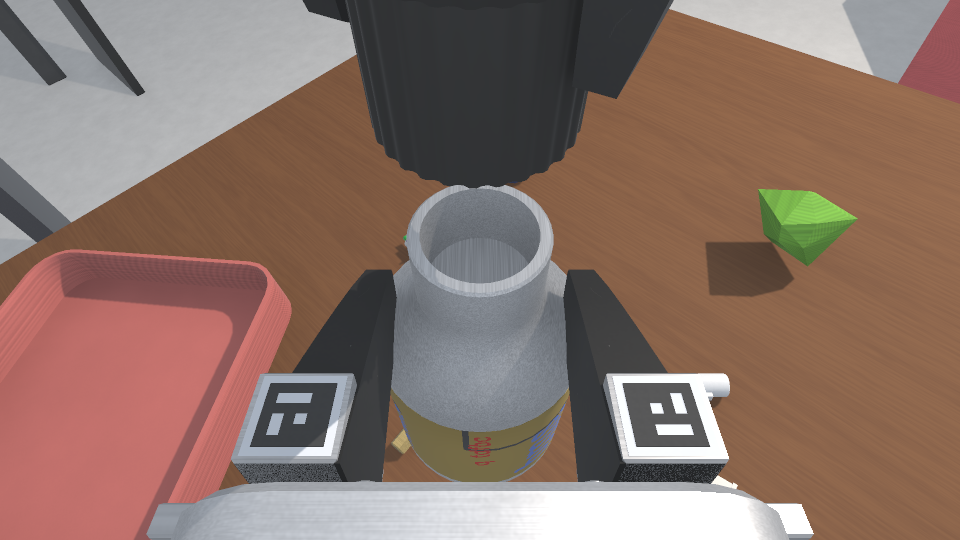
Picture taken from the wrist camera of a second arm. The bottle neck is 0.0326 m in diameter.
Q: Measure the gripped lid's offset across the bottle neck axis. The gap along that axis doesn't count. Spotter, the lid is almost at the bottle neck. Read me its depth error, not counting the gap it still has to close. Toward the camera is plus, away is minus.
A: -5.8 mm
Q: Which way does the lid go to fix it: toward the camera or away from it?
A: Toward the camera, 5.8 mm.
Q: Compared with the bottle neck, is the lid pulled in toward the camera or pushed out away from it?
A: Pushed out
